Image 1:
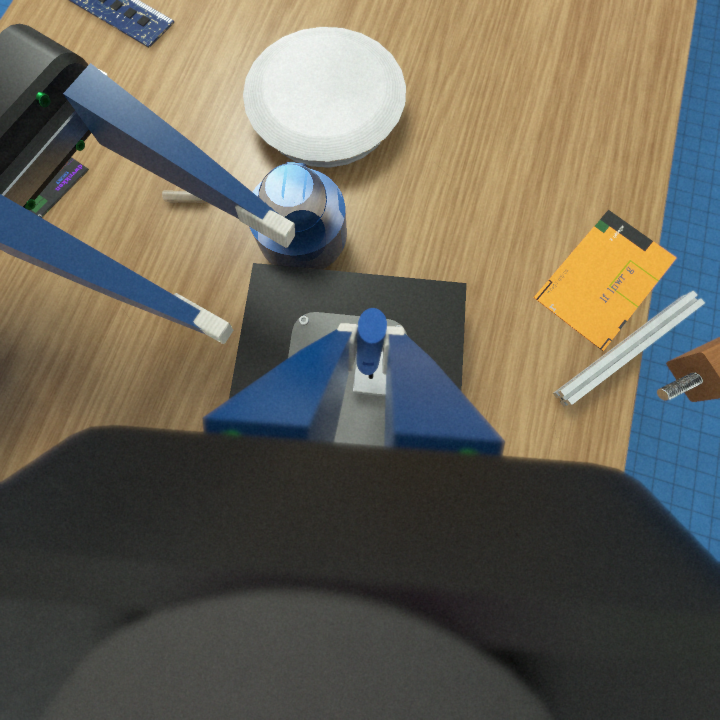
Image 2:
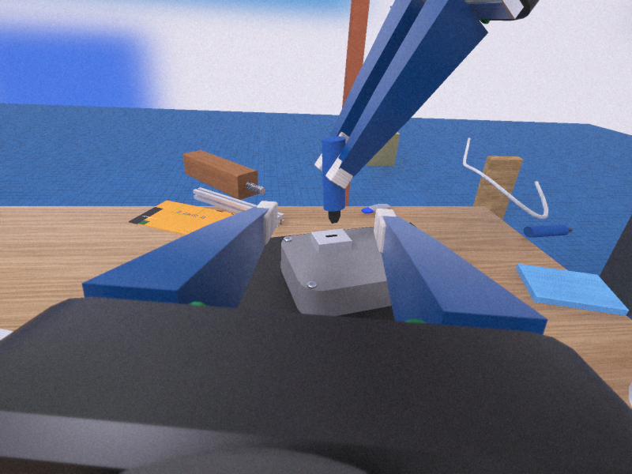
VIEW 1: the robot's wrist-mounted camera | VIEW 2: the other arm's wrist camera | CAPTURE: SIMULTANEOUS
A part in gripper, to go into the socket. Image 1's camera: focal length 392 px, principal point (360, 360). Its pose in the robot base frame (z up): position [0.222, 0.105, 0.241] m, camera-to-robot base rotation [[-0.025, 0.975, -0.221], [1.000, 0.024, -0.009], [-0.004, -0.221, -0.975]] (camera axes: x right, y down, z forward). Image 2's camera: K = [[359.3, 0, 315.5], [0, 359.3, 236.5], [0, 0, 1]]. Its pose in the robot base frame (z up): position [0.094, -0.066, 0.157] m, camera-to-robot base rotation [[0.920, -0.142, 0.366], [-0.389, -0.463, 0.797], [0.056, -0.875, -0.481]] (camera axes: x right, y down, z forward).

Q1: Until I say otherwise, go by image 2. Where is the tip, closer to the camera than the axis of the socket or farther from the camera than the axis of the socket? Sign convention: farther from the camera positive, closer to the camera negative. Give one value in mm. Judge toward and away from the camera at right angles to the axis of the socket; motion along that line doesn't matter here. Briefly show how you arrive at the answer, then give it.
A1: Tip at (334, 222), socket at (331, 235)
Gap along the axis ≈ 10.3 mm
Pushed straight in, it lands at (333, 237)
Its miss has a component of 1.5 px closer to the camera
Scale that way ≈ 0.77 px/mm
Offset = 1.5 / 0.77 = 1.9 mm
Answer: -1.9
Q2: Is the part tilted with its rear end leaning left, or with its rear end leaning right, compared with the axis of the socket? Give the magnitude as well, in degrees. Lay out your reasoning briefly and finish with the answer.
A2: Tip at (334, 222)
50 mm back along its center line: (333, 139)
If it were straight, that would be at (342, 139)
The difference has a component of 8.3 px left
At about 1.86 px/mm, that's 8.3 / 1.86 = 4.5 mm
Its rear end leans asin(4.5 / 50) = 5° that way, so its tip points right
Answer: left, 5°
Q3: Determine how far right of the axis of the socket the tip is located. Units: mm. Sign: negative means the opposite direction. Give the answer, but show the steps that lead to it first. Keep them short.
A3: Tip at (334, 222), socket at (331, 235)
Gap along the axis ≈ 10.3 mm
Pushed straight in, it lands at (333, 237)
Its miss has a component of 1.9 px right
Scale that way ≈ 1.61 px/mm
Offset = 1.9 / 1.61 = 1.2 mm
Answer: 1.2
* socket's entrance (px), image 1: (371, 371)
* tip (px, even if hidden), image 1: (367, 367)
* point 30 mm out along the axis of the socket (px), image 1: (373, 357)
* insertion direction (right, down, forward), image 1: [0.00, 0.22, 0.98]
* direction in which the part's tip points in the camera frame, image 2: [0.03, 0.87, 0.49]
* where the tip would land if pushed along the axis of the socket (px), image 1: (366, 371)
